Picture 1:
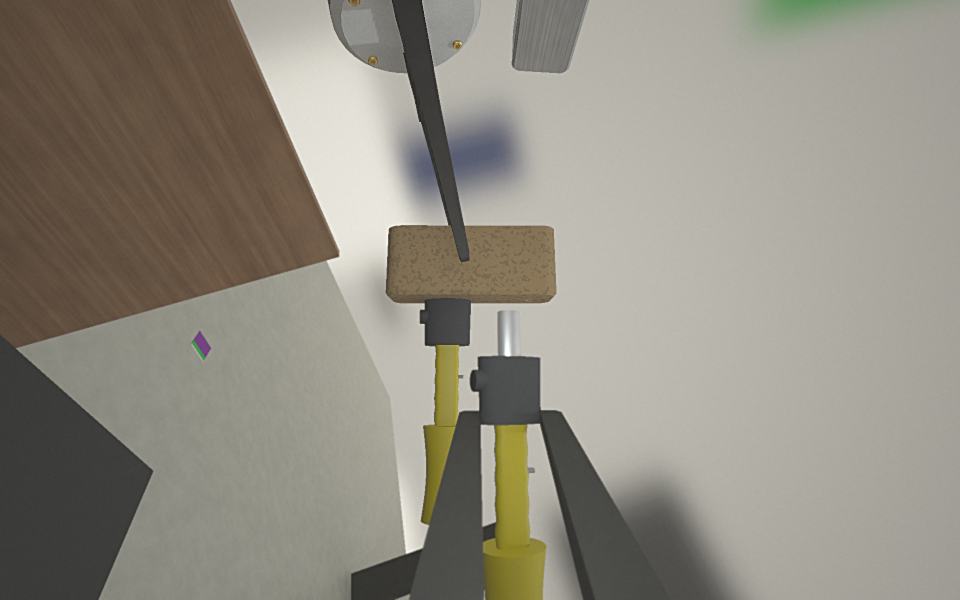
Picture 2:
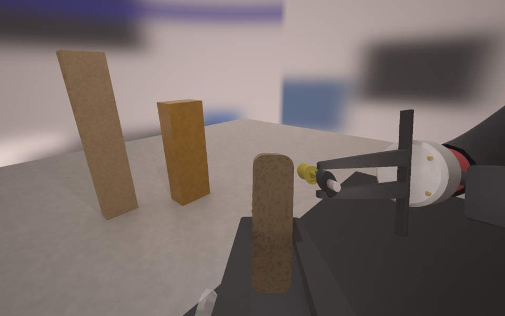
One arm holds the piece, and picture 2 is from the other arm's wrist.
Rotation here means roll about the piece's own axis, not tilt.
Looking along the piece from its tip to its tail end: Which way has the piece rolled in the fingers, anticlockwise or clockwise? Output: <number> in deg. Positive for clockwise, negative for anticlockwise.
-19
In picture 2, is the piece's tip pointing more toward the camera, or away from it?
toward
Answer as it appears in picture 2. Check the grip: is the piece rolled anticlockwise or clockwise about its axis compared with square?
anticlockwise
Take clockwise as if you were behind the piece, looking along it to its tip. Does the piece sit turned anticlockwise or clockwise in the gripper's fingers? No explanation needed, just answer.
clockwise
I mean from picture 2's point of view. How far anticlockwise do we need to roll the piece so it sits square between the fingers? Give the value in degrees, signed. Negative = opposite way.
-19
